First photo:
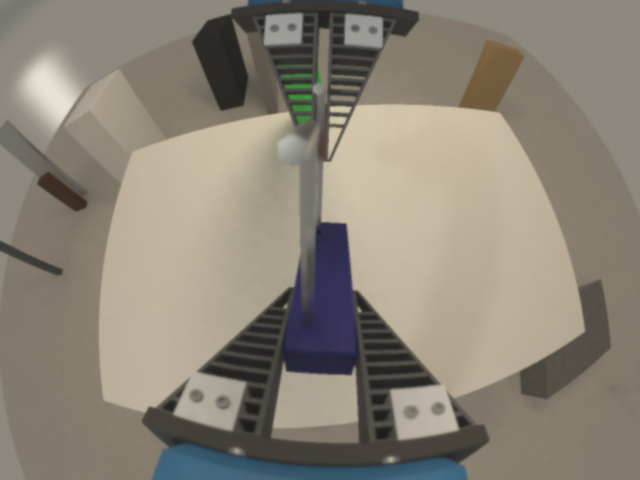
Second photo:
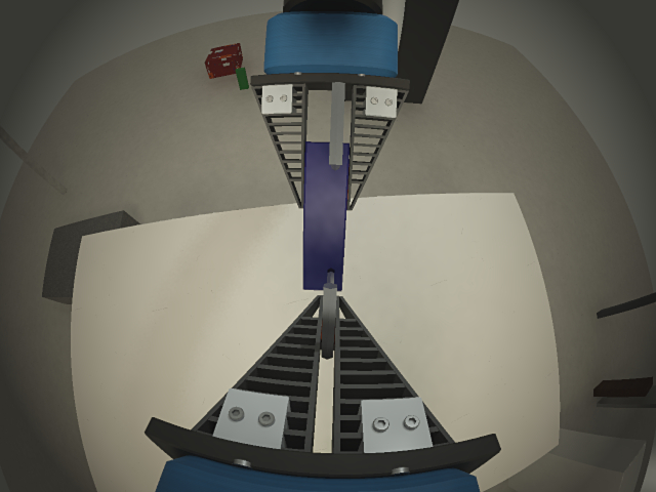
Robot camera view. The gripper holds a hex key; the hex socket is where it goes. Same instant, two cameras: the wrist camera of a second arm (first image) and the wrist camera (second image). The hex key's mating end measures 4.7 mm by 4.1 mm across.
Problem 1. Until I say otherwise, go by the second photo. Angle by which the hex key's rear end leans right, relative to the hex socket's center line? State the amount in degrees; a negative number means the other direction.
0
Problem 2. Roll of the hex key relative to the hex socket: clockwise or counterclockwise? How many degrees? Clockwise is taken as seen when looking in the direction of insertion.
Hard to tell from this view: probably between 6° clockwise and 28° counterclockwise. A closer look or another angle would help.
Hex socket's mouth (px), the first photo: (317, 232)
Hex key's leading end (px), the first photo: (317, 224)
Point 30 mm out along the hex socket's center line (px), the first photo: (318, 181)
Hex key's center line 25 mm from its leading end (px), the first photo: (318, 181)
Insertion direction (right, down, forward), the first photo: [-0.03, 0.84, 0.54]
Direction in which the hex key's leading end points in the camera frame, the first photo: [-0.03, 0.84, 0.54]
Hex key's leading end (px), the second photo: (330, 274)
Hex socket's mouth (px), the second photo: (331, 271)
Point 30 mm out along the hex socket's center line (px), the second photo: (330, 293)
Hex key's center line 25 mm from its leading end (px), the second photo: (330, 293)
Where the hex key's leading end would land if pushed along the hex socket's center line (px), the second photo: (331, 271)
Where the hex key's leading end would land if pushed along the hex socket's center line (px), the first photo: (317, 232)
